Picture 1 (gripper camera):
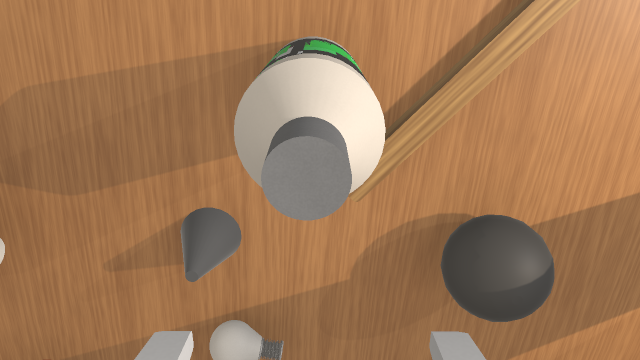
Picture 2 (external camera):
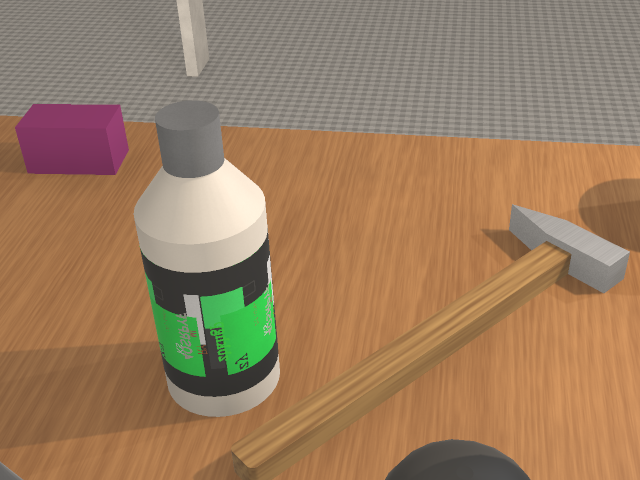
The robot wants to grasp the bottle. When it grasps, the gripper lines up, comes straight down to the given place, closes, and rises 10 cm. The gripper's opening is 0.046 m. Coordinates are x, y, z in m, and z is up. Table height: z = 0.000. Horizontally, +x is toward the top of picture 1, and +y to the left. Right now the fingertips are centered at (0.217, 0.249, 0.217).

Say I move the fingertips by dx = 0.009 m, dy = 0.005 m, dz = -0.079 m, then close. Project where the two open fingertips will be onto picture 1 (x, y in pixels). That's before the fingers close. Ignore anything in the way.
(236, 158) and (367, 158)

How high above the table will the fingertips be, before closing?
0.138 m

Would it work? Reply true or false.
true

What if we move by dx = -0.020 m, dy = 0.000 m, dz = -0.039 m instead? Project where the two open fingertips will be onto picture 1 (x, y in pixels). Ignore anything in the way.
(235, 297) and (392, 297)

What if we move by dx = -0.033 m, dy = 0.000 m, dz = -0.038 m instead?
(238, 333) and (390, 333)
